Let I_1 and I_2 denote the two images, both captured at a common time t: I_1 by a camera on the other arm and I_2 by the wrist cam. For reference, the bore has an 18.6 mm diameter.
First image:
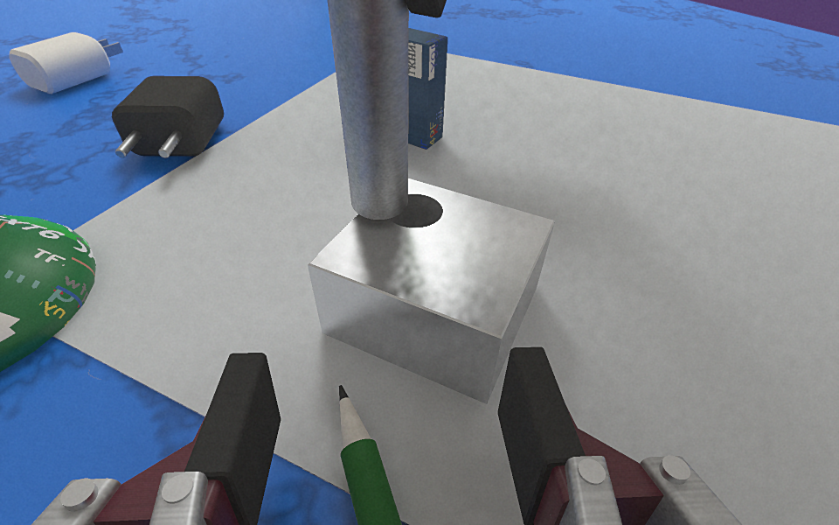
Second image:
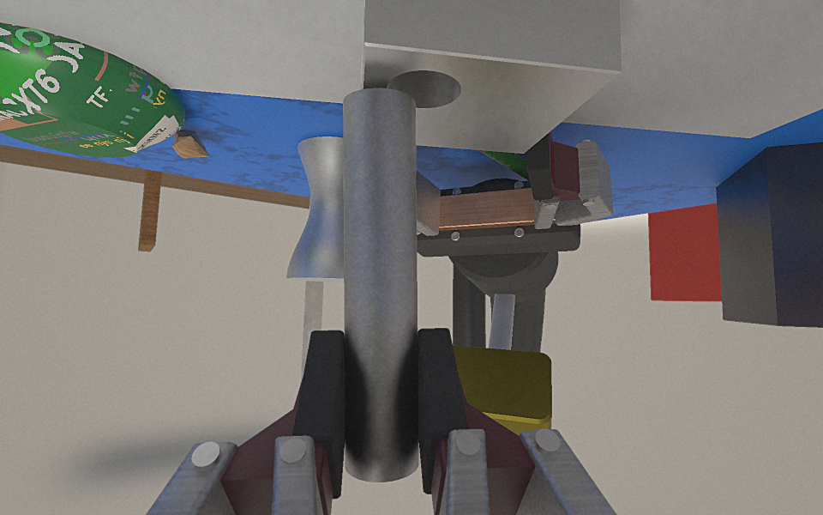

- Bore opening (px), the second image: [423, 91]
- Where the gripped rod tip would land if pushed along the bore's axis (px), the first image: [380, 207]
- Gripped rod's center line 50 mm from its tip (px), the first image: [370, 39]
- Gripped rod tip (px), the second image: [379, 103]
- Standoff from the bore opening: 2.6 mm
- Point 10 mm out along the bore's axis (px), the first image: [414, 183]
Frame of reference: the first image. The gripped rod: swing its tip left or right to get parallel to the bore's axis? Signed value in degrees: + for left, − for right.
0
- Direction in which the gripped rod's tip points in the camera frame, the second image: [-0.01, -1.00, 0.02]
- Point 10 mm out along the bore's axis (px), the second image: [423, 129]
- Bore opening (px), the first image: [414, 210]
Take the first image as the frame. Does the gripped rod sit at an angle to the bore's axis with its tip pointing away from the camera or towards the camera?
Away
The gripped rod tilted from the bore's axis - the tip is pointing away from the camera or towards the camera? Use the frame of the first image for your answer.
Away
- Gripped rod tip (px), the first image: [379, 200]
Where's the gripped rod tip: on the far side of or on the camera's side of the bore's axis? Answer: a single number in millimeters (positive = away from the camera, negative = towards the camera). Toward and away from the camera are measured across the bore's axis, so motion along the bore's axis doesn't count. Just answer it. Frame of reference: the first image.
+2.0
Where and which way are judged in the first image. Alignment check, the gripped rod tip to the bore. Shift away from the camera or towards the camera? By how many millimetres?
Towards, 2.0 mm
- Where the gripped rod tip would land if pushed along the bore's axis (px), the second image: [379, 94]
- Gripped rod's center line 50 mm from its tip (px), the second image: [381, 301]
